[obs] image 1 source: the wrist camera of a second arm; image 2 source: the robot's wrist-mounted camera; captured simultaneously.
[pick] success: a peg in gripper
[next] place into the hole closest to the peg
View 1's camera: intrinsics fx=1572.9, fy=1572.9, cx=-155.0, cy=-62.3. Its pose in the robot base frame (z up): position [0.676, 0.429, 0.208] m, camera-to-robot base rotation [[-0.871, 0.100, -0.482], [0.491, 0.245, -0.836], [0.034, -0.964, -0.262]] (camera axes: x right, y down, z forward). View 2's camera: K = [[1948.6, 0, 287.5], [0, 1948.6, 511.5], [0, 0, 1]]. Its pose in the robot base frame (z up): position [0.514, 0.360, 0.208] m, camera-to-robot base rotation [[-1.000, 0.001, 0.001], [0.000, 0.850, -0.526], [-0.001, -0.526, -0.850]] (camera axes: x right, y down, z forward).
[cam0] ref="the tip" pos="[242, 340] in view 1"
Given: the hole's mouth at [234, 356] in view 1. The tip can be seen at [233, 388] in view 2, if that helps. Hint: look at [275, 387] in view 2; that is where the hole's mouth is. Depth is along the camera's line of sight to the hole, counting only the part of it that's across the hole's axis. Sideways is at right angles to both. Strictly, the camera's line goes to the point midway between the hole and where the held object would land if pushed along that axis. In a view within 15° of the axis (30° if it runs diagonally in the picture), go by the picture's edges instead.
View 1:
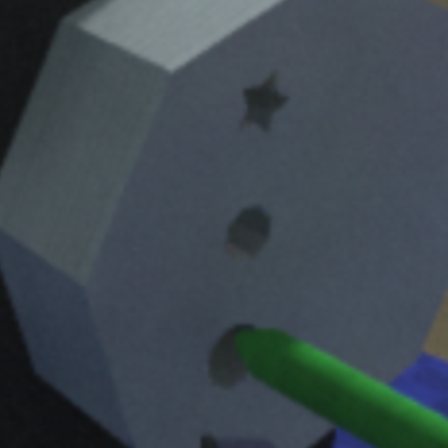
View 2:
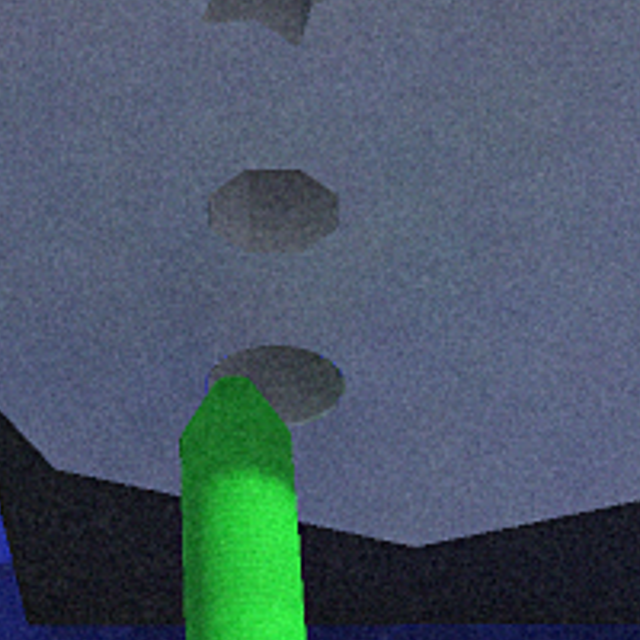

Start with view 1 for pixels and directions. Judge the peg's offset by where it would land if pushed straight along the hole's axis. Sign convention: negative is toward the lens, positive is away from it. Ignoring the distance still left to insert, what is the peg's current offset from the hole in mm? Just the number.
-5.8
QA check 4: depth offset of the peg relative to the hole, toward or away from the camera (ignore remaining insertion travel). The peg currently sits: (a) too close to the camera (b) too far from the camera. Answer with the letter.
a
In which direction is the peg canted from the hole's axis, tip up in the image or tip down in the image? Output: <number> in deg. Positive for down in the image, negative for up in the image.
3
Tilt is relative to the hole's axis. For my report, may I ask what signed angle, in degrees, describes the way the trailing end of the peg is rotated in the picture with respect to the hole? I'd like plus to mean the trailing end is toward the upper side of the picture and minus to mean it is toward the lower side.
+3°
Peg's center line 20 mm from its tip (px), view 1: [349, 400]
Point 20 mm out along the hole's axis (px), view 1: [332, 422]
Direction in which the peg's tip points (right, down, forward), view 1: [-0.54, -0.21, 0.82]
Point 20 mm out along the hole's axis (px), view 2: [274, 616]
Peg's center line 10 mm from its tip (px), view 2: [238, 500]
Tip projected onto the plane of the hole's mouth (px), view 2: [233, 344]
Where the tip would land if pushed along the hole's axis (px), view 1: [223, 327]
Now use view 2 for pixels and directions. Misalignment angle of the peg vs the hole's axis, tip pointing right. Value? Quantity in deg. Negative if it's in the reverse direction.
-3
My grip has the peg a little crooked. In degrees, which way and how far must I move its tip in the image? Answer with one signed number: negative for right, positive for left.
-3°
